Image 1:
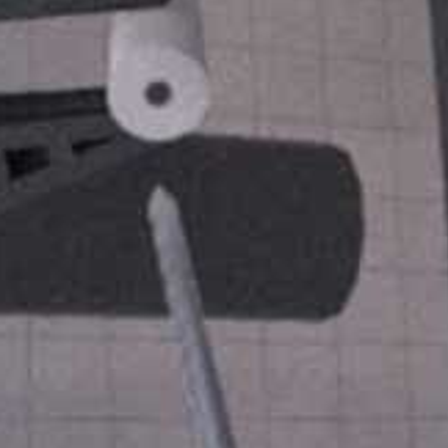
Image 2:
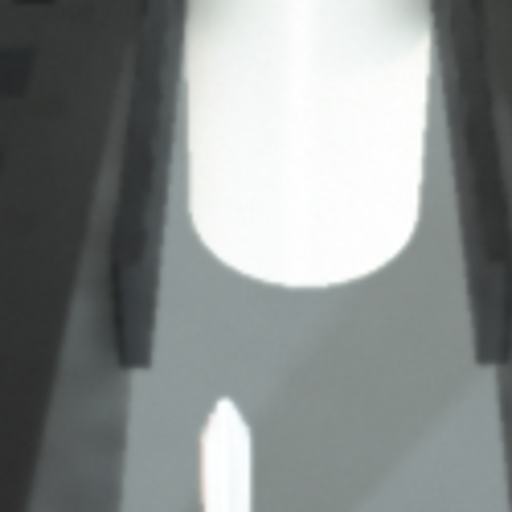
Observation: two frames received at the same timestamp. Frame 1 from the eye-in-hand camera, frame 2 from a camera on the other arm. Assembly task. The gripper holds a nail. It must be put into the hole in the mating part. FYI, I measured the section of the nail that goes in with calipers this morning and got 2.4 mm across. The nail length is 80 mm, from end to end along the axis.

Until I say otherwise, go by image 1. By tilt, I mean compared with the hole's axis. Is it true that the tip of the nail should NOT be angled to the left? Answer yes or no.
yes
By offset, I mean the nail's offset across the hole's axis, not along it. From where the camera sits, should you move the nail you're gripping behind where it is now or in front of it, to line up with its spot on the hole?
In front
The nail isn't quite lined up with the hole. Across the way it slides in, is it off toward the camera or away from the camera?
away
